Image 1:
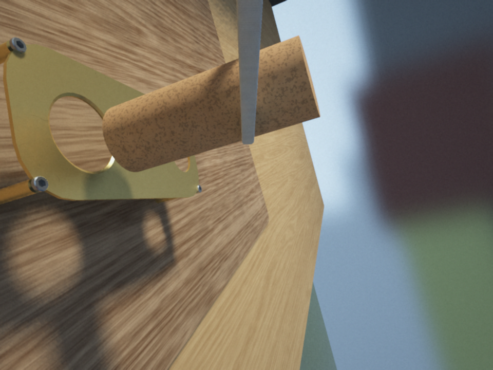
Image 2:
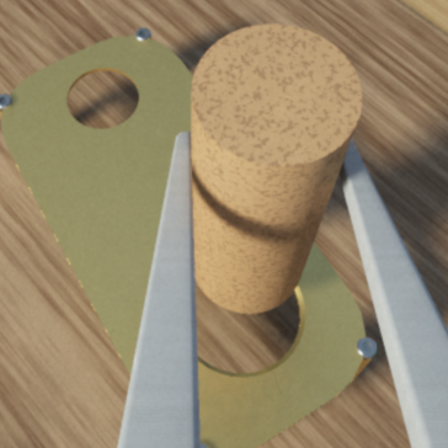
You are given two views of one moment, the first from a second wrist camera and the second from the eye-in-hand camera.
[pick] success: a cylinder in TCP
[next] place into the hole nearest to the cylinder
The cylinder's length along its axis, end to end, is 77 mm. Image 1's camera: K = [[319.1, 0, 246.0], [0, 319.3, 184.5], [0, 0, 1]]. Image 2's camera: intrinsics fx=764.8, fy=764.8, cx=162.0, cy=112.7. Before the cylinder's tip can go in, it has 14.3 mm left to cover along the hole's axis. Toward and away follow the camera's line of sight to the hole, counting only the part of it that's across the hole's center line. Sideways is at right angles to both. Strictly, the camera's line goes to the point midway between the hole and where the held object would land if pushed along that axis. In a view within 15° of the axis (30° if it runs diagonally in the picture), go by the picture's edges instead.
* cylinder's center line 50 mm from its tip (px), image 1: [238, 101]
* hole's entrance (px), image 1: [86, 133]
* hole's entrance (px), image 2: [239, 309]
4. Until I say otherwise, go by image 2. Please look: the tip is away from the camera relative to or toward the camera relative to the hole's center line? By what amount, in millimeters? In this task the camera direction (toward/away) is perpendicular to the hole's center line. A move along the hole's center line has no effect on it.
away, 8.7 mm
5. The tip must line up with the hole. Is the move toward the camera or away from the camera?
toward
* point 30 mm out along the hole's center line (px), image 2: [246, 269]
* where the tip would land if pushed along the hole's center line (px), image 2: [243, 277]
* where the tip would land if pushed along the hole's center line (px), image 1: [100, 149]
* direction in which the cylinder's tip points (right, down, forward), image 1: [-0.92, 0.24, 0.30]
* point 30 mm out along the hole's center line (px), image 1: [146, 111]
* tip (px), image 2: [246, 258]
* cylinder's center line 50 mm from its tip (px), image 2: [263, 166]
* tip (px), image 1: [127, 139]
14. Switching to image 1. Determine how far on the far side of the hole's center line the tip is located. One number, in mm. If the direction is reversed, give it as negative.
4.0
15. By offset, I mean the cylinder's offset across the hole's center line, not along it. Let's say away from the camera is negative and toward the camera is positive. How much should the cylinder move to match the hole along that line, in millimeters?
+4.0 mm
